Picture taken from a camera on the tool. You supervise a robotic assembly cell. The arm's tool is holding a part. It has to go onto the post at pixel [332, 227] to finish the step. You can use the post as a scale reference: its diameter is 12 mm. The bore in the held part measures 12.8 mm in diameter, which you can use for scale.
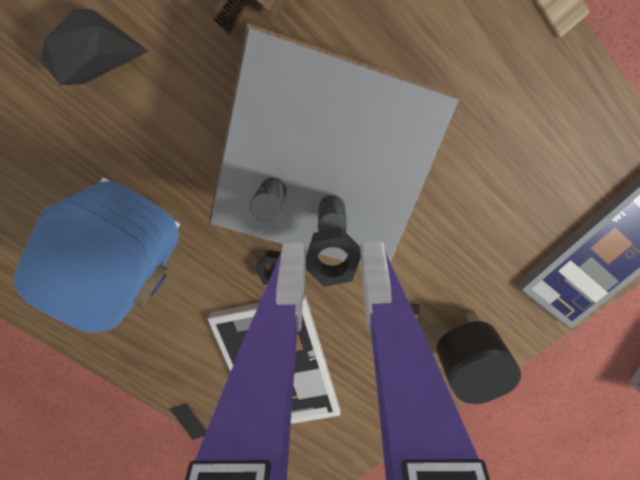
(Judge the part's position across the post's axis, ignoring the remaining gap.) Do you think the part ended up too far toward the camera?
No
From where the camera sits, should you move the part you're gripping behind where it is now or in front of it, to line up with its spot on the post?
In front
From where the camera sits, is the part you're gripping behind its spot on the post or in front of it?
Behind
